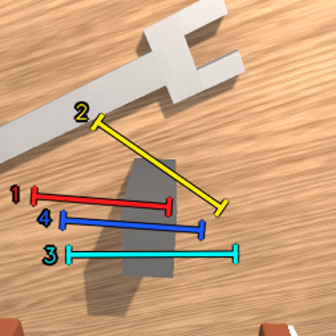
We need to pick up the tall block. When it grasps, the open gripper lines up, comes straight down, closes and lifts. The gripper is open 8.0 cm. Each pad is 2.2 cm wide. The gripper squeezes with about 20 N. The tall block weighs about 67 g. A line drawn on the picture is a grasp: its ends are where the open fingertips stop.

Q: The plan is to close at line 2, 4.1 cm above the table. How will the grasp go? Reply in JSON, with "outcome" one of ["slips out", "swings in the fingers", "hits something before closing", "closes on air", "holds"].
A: {"outcome": "slips out"}
